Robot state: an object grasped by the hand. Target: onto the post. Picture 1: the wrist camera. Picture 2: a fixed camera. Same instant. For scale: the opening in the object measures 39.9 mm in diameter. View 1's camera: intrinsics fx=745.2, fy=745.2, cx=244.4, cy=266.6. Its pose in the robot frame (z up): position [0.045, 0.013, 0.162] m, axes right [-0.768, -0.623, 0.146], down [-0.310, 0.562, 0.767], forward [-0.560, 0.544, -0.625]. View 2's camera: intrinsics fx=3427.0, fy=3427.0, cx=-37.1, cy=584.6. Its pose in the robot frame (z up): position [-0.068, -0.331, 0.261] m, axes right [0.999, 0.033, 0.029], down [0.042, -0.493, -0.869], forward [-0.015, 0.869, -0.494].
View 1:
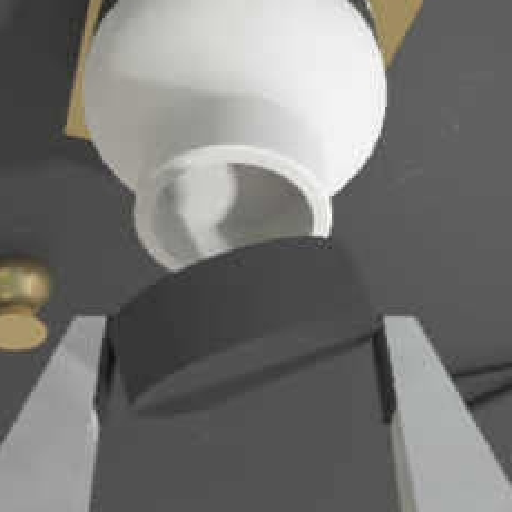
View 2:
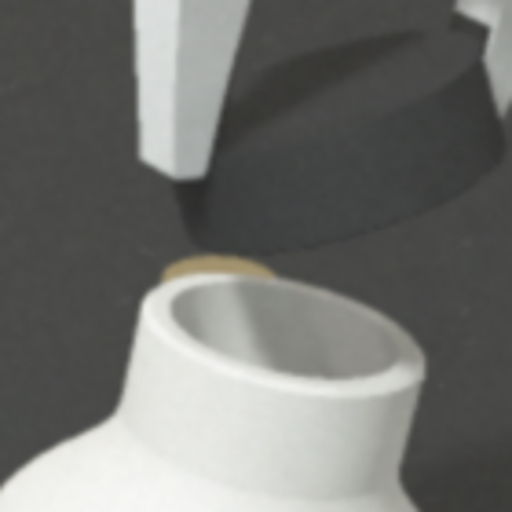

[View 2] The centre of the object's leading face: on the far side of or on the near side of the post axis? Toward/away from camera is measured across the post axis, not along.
near side
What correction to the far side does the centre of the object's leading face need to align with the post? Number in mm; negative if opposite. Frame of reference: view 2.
3.6
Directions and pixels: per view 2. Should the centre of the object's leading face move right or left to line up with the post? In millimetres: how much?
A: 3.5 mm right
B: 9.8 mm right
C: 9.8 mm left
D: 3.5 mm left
D
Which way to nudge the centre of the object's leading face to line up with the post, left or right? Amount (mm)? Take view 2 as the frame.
3.5 mm left
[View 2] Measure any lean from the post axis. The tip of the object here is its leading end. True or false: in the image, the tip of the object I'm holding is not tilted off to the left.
True
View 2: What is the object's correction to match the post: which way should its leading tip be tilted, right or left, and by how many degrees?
Left, 28 degrees
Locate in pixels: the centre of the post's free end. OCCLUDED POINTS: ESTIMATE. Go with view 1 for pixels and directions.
[232, 225]
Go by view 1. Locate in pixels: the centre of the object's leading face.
[232, 296]
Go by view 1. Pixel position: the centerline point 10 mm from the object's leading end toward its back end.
[251, 350]
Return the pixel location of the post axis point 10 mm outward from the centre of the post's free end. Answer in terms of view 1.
[232, 262]
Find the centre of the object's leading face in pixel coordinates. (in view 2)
[345, 189]
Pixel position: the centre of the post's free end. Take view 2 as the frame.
[284, 329]
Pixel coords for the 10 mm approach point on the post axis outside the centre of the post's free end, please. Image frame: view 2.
[301, 261]
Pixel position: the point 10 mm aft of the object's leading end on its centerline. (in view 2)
[325, 118]
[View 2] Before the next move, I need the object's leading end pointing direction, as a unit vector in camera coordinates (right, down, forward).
[0.30, 0.89, 0.35]
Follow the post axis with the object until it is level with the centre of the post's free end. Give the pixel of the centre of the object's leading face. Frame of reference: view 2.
[308, 344]
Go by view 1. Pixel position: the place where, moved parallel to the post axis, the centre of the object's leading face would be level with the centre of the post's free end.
[233, 206]
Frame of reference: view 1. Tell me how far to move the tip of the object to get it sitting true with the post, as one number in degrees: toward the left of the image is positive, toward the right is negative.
-19°
